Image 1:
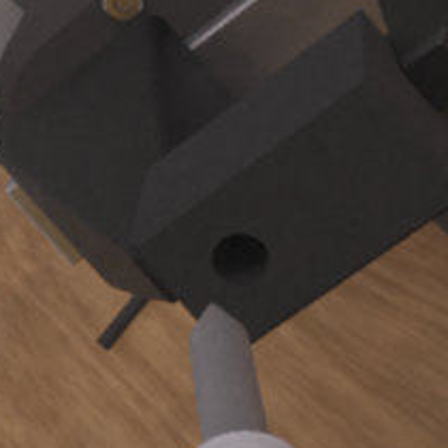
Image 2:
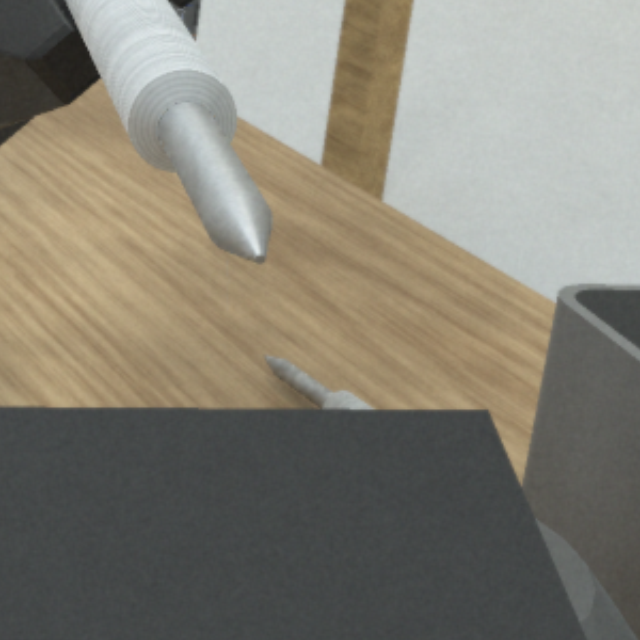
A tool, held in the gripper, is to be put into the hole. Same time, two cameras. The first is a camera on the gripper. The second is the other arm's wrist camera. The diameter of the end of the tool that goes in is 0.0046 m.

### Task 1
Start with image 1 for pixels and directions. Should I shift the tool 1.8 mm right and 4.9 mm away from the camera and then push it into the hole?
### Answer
Not yet. Swing the tool's back end 7° left, pivoting on its tip. Then make that move, and slide it straight in.
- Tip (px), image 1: x=212, y=307
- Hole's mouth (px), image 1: x=240, y=259
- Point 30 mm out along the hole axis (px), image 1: x=225, y=405
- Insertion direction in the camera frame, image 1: [0.26, -0.35, 0.90]
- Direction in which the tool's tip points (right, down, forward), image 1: [0.14, -0.35, 0.92]
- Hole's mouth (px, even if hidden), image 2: x=342, y=514
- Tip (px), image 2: x=260, y=259
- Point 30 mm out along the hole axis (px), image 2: x=278, y=275
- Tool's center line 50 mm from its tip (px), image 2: x=145, y=55
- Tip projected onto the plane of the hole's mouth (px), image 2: x=306, y=441
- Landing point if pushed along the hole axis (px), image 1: x=225, y=207
